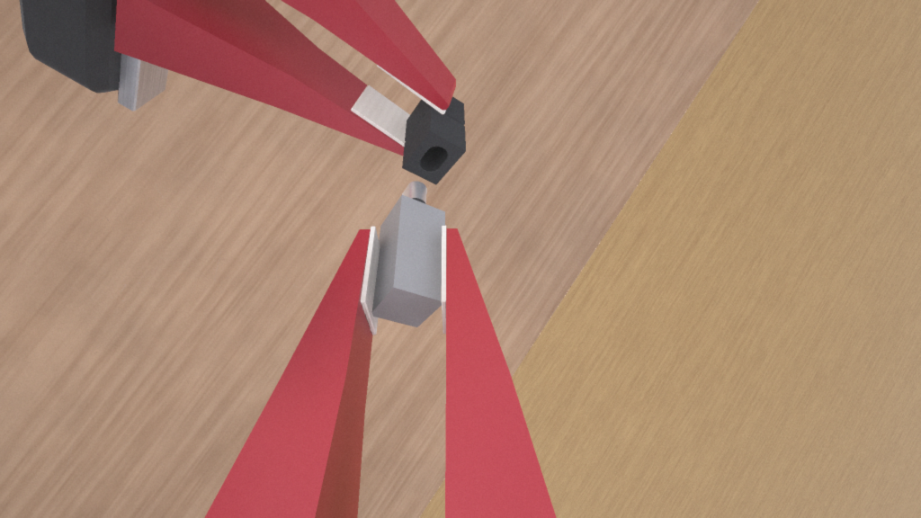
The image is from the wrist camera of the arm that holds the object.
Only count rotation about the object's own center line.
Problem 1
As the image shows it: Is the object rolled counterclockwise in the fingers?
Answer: No
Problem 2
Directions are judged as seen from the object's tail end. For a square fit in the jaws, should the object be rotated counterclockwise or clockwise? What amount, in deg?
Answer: Counterclockwise, 31°
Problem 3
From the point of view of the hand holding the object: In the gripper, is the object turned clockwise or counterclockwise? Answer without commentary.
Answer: Clockwise
